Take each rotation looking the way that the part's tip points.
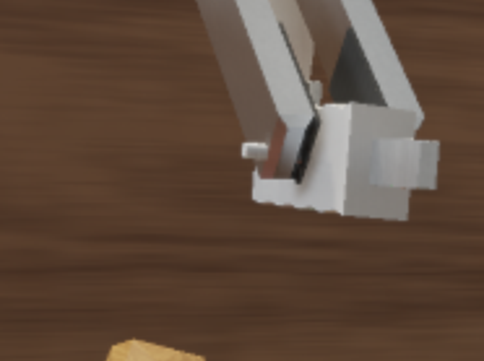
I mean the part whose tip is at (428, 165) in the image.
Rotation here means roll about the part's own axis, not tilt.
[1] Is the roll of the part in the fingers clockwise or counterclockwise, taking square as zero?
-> counterclockwise
